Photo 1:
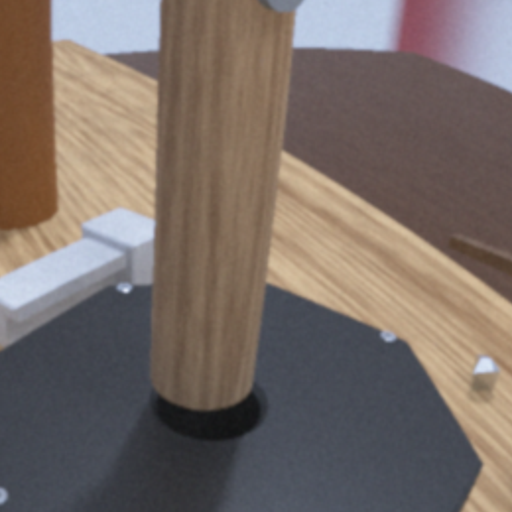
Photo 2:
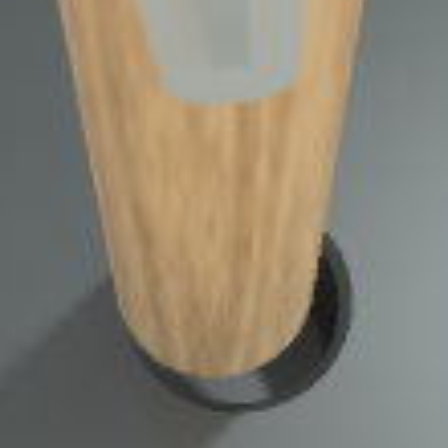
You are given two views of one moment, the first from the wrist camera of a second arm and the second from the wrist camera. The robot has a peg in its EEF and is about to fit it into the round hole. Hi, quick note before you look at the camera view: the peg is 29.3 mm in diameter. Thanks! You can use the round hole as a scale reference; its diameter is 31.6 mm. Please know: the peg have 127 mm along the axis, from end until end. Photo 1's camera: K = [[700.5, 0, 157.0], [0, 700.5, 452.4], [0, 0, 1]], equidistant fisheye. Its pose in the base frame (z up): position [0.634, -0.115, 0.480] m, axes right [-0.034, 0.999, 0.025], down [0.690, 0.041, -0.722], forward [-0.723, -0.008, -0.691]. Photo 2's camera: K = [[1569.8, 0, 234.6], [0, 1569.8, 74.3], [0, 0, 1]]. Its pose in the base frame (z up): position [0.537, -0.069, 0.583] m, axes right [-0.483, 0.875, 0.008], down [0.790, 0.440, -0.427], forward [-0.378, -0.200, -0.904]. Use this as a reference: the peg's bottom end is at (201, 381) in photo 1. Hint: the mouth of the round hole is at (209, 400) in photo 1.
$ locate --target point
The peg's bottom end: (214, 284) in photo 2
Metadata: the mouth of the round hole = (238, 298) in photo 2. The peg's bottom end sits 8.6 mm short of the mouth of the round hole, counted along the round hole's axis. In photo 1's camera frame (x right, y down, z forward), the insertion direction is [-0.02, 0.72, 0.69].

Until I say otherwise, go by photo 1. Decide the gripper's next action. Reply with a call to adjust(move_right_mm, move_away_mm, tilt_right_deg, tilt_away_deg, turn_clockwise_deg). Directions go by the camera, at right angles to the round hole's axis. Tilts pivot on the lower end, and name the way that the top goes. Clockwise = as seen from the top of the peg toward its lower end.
adjust(2.8, 2.3, 0, 0, 0)
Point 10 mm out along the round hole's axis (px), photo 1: (211, 373)
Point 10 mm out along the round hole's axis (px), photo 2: (238, 278)
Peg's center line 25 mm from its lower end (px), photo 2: (213, 227)
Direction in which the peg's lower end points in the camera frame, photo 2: [-0.01, 0.43, 0.90]
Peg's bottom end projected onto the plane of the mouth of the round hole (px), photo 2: (214, 301)
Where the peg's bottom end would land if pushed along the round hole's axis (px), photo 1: (199, 404)
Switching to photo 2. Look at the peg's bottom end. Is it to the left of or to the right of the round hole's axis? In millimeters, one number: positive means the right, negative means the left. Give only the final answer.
-4
